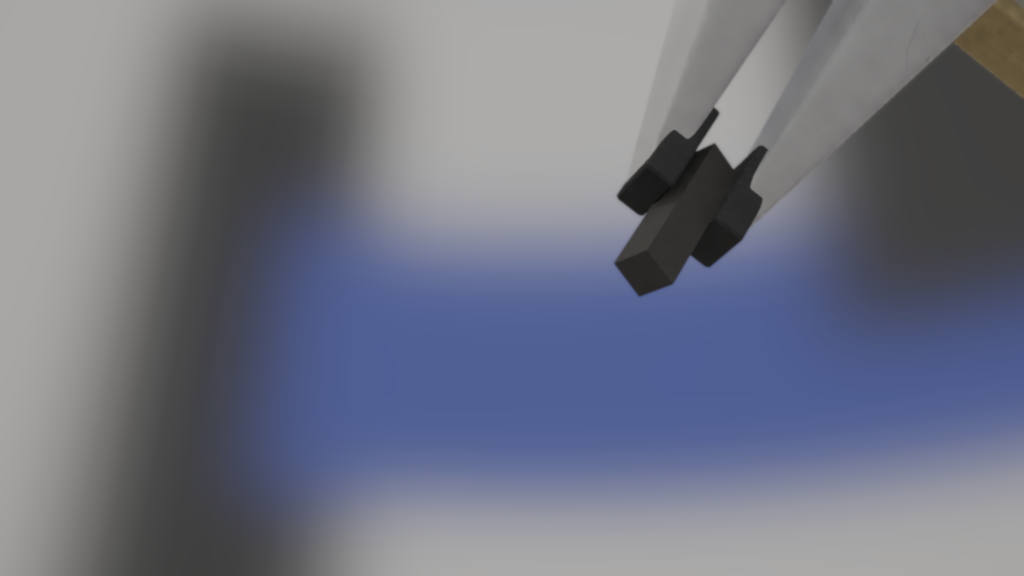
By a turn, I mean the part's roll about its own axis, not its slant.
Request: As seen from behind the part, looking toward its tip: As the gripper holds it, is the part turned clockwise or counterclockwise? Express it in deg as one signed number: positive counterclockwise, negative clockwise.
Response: +19.1
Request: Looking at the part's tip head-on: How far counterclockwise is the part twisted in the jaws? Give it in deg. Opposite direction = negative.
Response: -19.1
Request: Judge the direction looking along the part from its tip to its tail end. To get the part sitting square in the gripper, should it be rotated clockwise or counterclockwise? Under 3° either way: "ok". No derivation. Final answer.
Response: counterclockwise
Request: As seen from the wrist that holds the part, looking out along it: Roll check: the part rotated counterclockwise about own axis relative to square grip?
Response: yes
